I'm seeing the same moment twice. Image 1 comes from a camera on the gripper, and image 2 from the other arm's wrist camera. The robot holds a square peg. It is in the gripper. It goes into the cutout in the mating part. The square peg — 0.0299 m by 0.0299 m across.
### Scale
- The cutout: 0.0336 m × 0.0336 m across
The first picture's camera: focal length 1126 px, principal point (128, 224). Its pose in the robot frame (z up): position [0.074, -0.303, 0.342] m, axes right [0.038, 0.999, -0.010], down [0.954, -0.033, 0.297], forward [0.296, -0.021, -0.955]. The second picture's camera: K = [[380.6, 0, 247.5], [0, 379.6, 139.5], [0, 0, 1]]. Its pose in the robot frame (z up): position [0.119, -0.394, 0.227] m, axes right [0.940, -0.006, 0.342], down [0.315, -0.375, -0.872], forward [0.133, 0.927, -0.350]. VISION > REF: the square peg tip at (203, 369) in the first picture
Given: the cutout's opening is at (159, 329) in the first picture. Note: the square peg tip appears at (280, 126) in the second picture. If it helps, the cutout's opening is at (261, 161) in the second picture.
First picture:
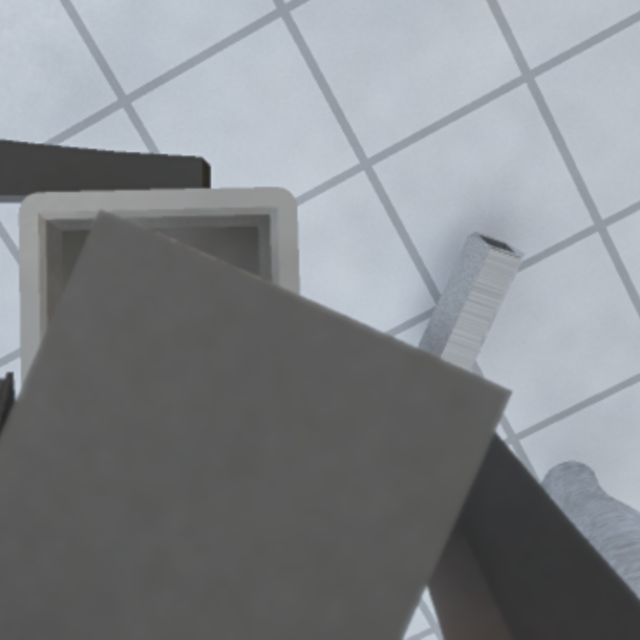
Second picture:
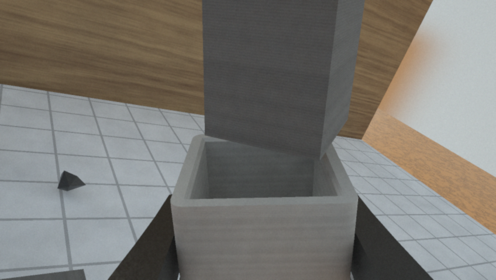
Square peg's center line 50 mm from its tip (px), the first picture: (207, 425)
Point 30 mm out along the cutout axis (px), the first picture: (156, 333)
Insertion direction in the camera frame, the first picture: [0.04, 0.08, 1.00]
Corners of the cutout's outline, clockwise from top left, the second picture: (205, 138), (315, 136), (338, 193), (188, 196)
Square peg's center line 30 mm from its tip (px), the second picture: (288, 11)
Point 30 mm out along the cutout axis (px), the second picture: (259, 47)
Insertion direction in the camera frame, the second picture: [0.03, 0.92, 0.39]
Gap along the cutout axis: 7.5 mm
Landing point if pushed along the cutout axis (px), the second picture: (280, 151)
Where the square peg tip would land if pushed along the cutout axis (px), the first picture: (202, 366)

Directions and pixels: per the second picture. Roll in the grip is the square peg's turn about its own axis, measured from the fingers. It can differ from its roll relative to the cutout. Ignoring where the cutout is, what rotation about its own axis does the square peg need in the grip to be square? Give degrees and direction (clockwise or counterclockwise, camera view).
25° counterclockwise

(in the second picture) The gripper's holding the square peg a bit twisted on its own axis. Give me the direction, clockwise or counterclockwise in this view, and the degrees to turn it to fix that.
Counterclockwise, 25°

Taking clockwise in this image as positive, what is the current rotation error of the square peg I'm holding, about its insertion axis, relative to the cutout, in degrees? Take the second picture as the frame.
+25°

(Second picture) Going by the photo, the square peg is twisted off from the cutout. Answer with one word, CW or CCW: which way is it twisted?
CW

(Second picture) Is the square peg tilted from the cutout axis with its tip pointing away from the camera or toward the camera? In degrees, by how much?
Away, 1°

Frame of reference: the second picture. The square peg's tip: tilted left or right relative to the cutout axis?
Left

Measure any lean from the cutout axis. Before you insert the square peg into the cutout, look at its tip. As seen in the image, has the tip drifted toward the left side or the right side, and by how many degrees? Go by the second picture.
The left side, 3 degrees

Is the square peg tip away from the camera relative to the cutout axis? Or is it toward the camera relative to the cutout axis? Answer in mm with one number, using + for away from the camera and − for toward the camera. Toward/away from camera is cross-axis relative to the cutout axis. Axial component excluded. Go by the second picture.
6.4
